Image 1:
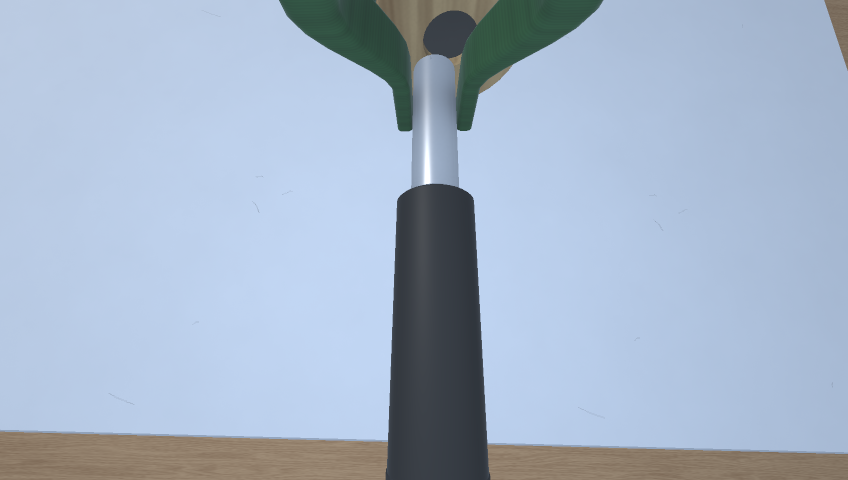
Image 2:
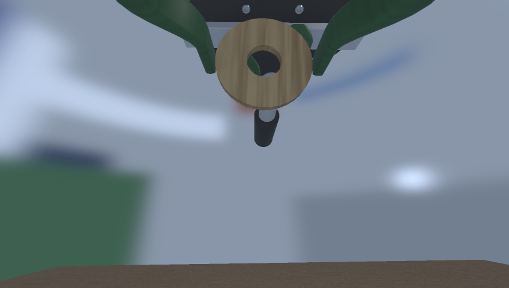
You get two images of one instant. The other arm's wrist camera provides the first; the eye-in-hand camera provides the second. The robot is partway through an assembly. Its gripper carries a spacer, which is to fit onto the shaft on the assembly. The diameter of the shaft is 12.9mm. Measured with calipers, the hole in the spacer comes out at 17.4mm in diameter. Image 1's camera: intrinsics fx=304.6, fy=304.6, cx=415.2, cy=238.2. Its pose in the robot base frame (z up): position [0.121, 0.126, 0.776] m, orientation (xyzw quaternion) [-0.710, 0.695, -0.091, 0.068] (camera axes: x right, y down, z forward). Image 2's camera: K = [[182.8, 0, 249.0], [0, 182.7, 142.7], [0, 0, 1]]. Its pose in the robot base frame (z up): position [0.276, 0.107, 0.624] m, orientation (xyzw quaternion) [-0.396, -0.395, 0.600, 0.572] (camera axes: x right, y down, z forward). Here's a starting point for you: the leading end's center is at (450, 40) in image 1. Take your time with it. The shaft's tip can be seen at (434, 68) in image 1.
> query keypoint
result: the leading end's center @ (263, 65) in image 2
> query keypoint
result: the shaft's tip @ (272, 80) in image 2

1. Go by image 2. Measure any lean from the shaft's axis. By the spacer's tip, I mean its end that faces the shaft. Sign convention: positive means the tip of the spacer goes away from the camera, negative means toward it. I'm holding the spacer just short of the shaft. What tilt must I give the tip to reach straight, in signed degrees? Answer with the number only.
-5.0

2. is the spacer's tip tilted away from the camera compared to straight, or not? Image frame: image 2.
yes

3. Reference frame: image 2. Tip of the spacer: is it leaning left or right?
Left.

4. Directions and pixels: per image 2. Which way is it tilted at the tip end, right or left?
left

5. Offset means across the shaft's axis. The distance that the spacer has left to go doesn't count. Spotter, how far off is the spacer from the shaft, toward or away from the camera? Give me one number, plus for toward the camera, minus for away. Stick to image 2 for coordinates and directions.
-3.0 mm
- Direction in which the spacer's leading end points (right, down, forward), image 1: [0.05, 0.91, -0.42]
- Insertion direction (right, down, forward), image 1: [-0.01, 0.94, -0.33]
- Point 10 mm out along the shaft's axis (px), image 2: (273, 67)
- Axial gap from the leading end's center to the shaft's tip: 0.0074 m
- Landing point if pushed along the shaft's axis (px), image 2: (262, 74)
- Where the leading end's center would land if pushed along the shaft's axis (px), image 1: (451, 58)

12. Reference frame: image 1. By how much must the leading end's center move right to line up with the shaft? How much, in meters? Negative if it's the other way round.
-0.0054

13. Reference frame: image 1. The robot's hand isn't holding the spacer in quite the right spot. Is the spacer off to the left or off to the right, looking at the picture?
It's off to the right.

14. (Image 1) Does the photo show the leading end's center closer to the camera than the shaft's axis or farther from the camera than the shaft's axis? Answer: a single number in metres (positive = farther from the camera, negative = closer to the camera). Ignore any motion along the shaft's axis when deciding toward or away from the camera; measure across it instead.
-0.0030
